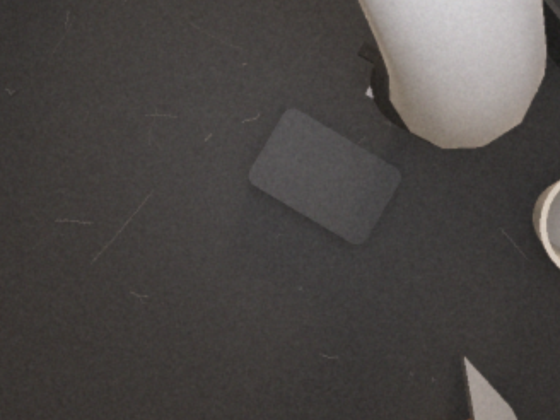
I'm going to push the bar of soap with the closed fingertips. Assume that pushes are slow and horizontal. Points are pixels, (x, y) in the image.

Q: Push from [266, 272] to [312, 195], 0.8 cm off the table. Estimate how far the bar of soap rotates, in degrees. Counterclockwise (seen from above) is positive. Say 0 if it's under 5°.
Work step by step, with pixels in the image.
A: In the image, it goes mostly up.
The center of mass is at [324, 175].
The push's line passes through the center of mass.
Pushing up, through the center of mass, slides it with almost no turn.
Answer: 0
